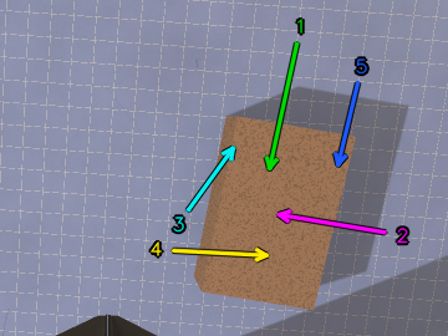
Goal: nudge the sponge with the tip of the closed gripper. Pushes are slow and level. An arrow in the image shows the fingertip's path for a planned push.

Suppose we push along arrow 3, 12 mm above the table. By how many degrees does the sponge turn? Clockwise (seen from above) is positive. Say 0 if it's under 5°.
14
